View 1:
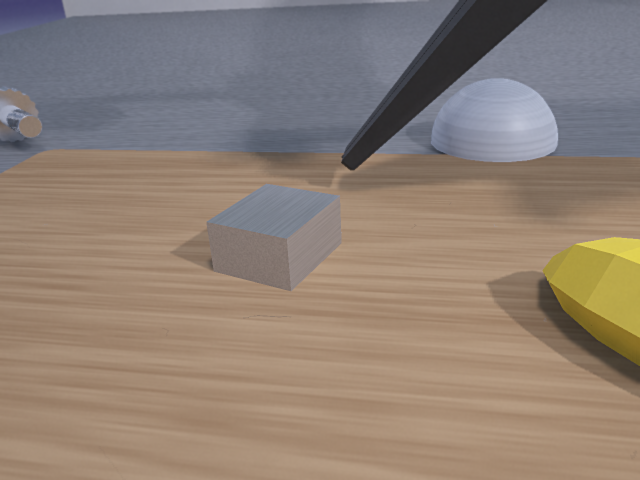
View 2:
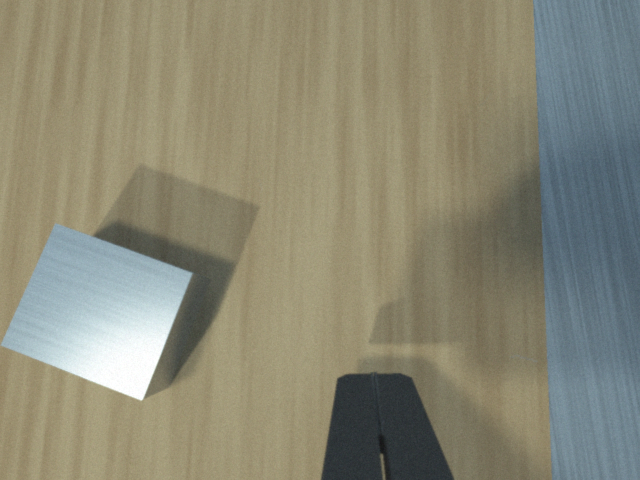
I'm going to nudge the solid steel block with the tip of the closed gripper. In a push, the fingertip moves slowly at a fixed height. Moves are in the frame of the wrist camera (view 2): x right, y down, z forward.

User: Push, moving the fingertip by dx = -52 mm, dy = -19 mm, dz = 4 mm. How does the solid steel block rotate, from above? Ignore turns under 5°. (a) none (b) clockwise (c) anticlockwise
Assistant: c

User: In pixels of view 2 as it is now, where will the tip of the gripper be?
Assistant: (145, 295)

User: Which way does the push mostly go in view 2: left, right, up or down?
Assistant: left

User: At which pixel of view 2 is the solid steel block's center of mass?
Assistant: (114, 309)

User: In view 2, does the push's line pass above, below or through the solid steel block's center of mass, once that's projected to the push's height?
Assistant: Above it
